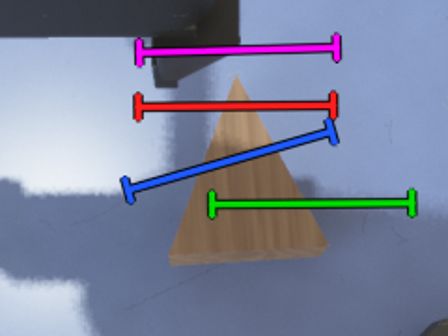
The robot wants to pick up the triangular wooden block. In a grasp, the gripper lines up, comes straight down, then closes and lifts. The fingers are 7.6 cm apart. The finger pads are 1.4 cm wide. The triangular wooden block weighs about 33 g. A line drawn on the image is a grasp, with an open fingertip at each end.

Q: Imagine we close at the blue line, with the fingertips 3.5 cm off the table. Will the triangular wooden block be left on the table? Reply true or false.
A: true
